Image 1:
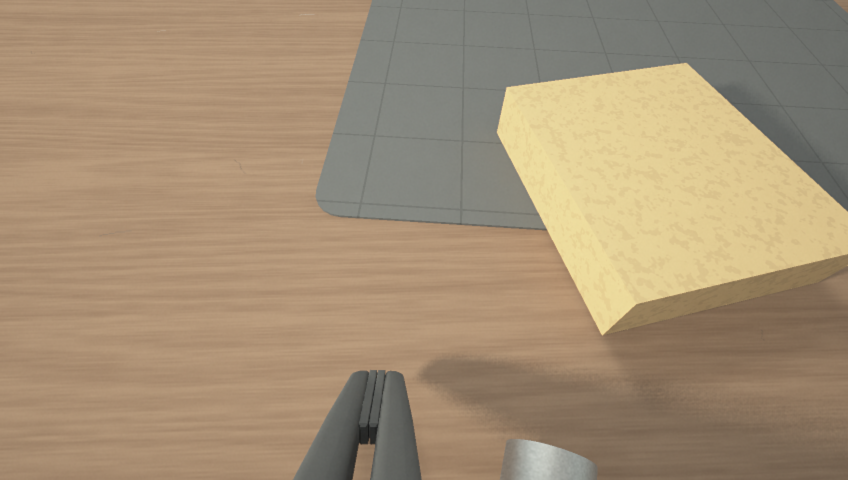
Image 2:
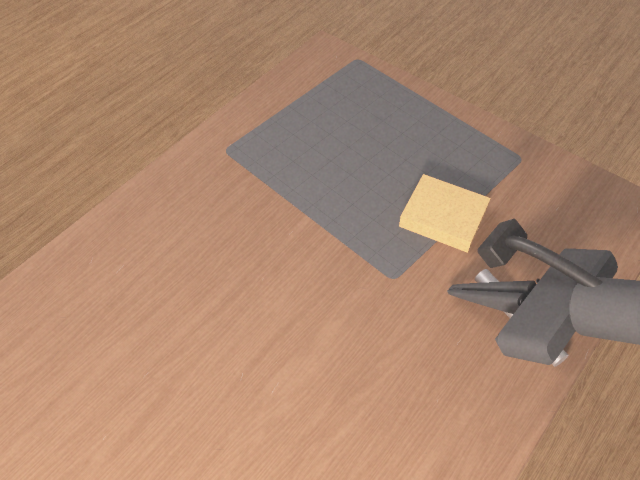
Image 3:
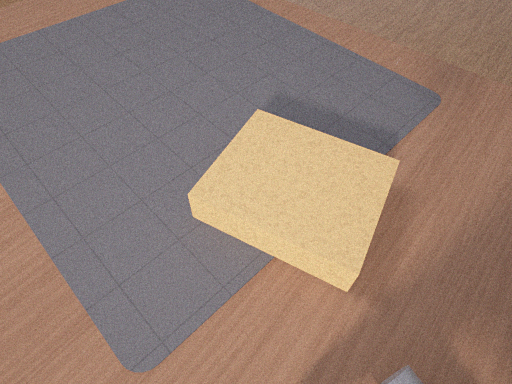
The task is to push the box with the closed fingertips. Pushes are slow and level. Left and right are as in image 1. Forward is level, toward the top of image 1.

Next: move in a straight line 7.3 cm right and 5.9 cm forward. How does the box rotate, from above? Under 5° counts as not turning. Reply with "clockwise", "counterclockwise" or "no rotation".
no rotation

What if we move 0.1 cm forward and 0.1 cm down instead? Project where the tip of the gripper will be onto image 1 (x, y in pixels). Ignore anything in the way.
(378, 376)
